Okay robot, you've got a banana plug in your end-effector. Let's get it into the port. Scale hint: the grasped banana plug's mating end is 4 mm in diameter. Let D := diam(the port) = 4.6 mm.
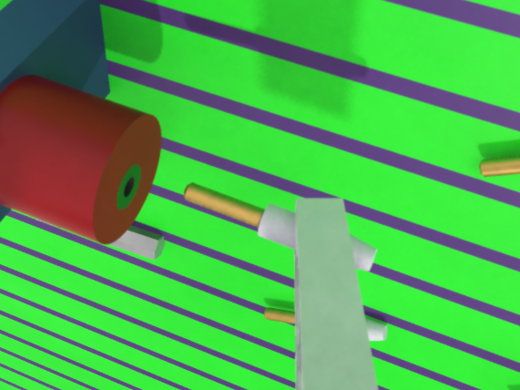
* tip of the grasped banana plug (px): x=186, y=190
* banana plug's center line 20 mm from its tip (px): x=274, y=223
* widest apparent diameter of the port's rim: 21 px
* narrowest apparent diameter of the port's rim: 8 px
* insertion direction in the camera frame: [-0.93, -0.32, 0.19]
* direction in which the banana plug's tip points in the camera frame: [-0.92, -0.32, 0.24]
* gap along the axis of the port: 12.6 mm
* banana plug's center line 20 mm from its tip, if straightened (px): x=275, y=222
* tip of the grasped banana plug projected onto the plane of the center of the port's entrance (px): x=133, y=170
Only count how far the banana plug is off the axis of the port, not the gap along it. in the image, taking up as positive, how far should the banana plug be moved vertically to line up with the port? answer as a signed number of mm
-3.5 mm
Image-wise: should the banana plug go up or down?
Down
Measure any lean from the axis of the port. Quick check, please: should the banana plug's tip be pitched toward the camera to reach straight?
Yes
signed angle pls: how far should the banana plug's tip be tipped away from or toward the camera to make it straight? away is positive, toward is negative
-3°
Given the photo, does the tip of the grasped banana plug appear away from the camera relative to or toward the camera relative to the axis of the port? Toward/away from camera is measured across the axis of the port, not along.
toward
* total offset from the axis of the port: 3.7 mm
